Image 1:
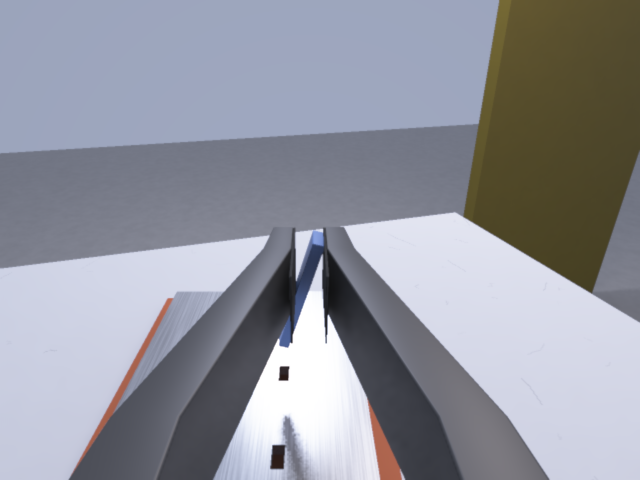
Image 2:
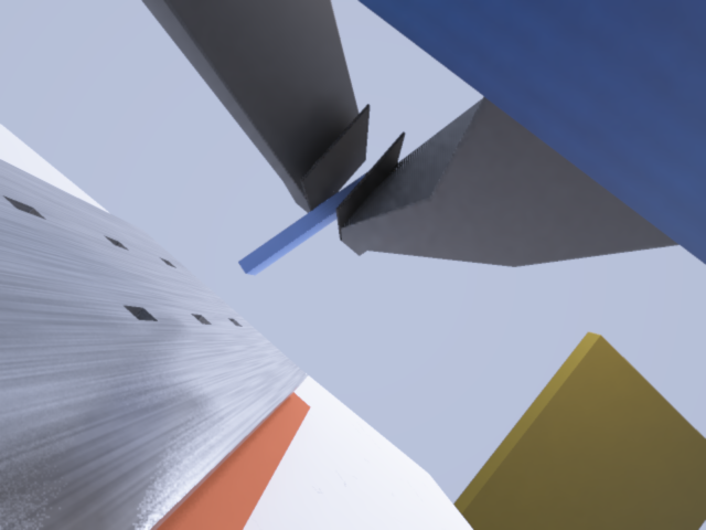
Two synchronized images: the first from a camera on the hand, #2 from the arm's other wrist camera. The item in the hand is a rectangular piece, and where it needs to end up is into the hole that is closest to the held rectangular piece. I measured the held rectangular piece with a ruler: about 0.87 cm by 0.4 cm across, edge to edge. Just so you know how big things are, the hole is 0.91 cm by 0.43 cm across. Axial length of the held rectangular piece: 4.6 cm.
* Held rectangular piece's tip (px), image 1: (284, 339)
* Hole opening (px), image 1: (284, 373)
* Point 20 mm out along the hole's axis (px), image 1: (282, 332)
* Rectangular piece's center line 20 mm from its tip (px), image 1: (297, 299)
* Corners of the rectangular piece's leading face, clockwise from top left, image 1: (279, 330), (289, 332), (288, 348), (278, 346)
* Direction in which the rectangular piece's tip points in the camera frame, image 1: [-0.27, 0.82, 0.51]
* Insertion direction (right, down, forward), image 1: [0.00, 0.90, 0.43]
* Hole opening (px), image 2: (201, 319)
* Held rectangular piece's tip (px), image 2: (246, 269)
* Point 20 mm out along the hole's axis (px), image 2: (250, 264)
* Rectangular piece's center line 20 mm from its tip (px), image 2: (306, 227)
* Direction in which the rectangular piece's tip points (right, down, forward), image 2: [-0.82, 0.56, 0.05]
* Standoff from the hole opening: 18 mm
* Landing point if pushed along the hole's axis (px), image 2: (201, 320)
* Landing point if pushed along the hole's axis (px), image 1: (285, 376)

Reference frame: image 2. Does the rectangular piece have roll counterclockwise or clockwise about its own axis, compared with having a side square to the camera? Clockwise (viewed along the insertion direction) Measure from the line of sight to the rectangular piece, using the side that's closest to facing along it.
Clockwise

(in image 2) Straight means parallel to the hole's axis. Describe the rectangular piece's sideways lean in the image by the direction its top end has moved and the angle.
Right, 14°

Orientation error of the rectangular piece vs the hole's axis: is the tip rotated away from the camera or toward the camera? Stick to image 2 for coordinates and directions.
Away

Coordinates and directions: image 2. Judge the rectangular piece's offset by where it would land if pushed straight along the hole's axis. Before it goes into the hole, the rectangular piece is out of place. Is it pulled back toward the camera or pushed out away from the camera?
Pulled back

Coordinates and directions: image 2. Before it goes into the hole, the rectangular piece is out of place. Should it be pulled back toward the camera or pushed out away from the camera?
Pushed out
